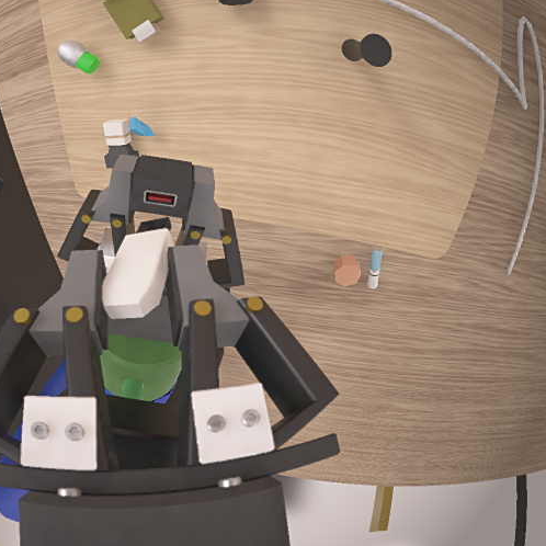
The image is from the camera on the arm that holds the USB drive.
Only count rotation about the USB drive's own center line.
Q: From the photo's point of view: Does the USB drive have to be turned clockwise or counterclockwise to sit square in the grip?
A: Clockwise
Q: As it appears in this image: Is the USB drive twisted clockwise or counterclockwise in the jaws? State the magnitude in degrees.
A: Counterclockwise, 19 degrees
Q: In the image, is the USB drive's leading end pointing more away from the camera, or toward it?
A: Away
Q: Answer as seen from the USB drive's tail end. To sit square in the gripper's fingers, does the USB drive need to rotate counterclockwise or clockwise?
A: Clockwise
